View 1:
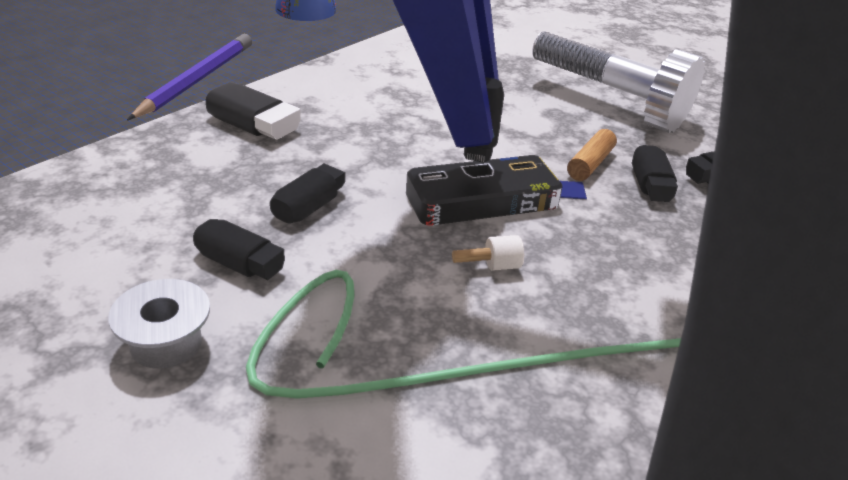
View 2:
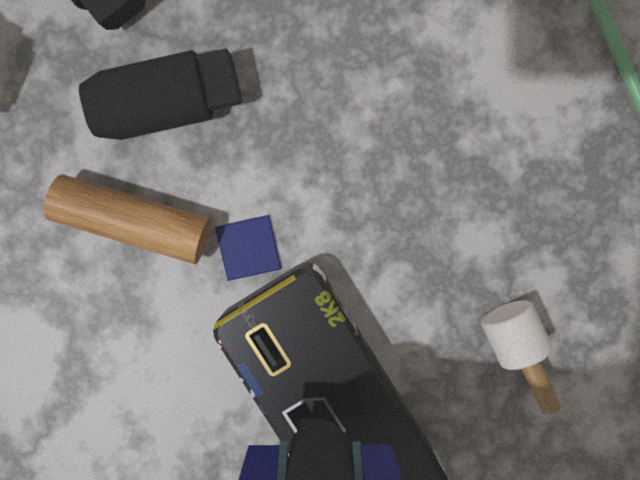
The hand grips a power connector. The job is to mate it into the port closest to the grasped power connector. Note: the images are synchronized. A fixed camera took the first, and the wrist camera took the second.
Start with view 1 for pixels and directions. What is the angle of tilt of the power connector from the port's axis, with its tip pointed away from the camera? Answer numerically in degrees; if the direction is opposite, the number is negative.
0
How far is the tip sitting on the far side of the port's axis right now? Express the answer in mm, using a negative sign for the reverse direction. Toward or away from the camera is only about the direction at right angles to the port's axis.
-1
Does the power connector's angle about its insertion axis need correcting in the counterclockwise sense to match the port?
Yes.
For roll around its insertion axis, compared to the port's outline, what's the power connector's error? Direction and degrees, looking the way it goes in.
Clockwise 32°
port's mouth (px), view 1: x=478, y=170
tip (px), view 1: x=477, y=156
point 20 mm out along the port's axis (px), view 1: x=483, y=136
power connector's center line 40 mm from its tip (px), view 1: x=486, y=84
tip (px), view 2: x=319, y=444
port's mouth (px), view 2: x=316, y=425
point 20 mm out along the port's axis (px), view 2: x=315, y=457
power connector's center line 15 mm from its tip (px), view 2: x=319, y=471
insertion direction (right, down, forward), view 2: [0.00, -0.08, 1.00]
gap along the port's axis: 9 mm
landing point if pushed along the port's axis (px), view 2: x=319, y=430
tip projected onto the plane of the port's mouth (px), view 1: x=475, y=171
